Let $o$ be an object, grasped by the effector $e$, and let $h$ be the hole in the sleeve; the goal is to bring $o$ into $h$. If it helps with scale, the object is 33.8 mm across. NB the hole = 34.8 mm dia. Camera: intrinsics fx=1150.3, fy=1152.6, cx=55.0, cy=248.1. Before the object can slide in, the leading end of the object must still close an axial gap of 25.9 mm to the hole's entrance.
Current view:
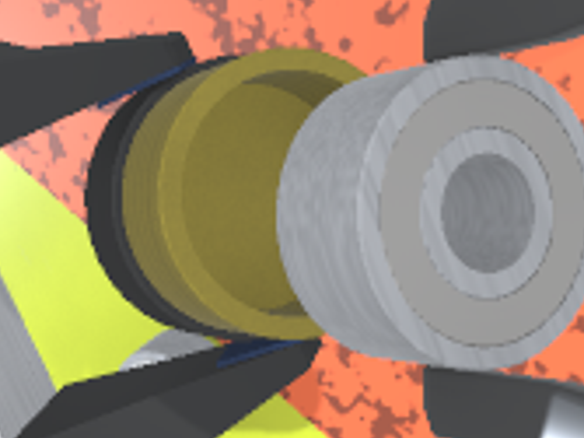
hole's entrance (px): [296, 193]
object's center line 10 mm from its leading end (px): [457, 214]
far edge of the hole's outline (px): [405, 186]
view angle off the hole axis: 27.2 deg
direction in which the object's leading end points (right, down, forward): [-0.38, 0.00, 0.92]
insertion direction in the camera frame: [-0.26, 0.00, 0.96]
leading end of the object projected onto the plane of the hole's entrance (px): [295, 220]
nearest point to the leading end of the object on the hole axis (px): [398, 184]
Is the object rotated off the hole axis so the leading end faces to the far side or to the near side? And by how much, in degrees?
near side, 7.3 deg
